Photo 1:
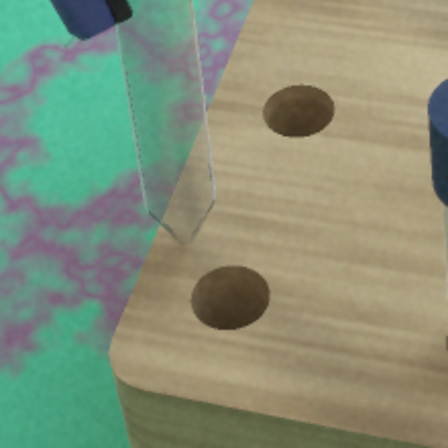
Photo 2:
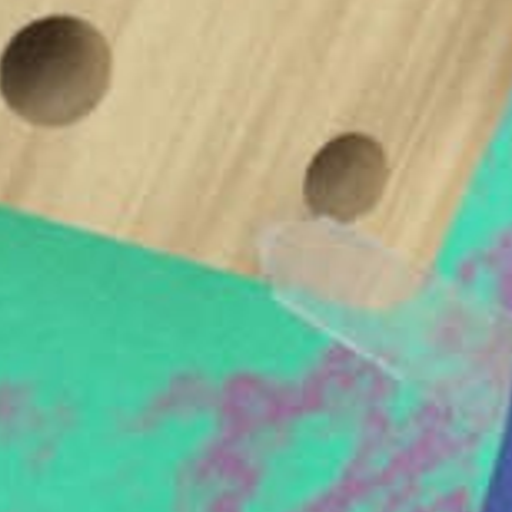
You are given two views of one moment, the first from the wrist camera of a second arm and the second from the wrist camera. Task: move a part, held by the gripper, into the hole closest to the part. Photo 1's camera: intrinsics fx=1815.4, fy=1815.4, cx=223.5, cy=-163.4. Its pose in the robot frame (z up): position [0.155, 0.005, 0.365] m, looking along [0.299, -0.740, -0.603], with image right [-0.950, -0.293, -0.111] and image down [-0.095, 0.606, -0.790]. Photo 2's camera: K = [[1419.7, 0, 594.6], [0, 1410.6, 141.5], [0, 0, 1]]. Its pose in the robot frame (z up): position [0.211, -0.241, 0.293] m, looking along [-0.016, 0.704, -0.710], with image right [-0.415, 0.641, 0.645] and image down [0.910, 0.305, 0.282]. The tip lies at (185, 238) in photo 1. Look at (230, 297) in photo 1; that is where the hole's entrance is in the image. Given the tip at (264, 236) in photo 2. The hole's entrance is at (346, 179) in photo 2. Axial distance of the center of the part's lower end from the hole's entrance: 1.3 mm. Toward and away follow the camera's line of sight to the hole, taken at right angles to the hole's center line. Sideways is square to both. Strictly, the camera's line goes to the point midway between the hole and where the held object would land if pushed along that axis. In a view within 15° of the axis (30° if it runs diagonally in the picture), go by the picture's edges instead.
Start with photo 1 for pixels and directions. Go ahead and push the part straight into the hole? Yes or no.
No. Move the part 5 mm right and 11 mm toward the camera. Then push it straight in.
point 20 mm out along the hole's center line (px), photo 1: (214, 201)
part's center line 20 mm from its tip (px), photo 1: (172, 145)
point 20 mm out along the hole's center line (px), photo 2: (446, 236)
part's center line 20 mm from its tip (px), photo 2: (366, 295)
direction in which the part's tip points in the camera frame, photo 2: [-0.67, -0.25, 0.70]
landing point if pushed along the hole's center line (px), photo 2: (258, 232)
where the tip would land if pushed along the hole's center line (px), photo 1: (187, 244)
